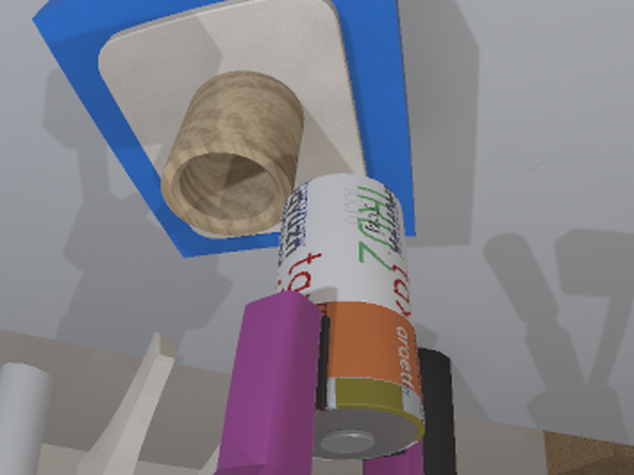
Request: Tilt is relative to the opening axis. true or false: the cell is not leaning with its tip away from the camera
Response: false
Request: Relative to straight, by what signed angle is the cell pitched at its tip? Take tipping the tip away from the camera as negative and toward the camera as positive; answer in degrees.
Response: -4°
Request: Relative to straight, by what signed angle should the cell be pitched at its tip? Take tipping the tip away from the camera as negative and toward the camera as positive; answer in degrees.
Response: +4°
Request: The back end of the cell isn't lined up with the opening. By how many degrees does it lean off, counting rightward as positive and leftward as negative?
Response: +2°
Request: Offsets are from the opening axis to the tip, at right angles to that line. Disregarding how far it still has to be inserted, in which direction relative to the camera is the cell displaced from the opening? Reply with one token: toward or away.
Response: toward
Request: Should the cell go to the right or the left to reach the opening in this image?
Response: The left
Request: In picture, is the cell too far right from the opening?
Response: Yes
